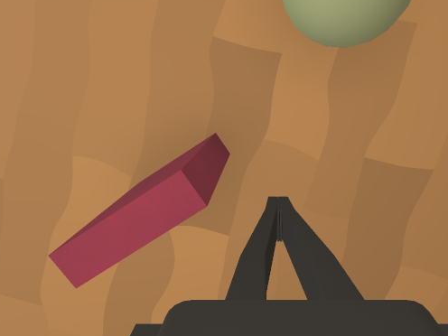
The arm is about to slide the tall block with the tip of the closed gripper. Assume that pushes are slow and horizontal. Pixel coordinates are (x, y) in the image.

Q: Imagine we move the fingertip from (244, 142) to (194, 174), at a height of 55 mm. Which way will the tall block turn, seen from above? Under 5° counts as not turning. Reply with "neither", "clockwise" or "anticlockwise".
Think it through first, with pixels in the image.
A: In the image, it goes mostly left.
The center of mass is at (163, 191). Projected to the push's height, it's at (153, 201).
The push's line passes through the center of mass.
Pushing left, through the center of mass, slides it with almost no turn.
Answer: neither
